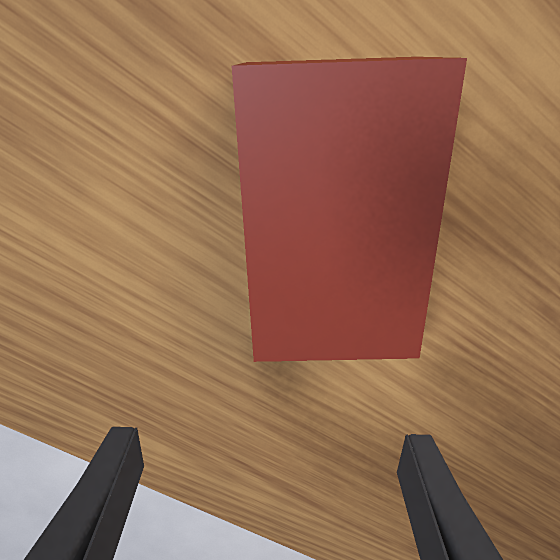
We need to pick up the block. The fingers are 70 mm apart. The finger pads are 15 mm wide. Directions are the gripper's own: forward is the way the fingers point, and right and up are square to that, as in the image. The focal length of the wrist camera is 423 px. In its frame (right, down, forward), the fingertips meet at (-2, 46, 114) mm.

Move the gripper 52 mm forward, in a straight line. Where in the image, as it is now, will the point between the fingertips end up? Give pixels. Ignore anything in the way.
(274, 337)

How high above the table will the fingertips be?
40 mm

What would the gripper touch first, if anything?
The block

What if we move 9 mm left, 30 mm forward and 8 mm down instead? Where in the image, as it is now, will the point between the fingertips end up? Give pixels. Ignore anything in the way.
(245, 393)

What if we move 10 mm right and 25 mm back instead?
(314, 548)
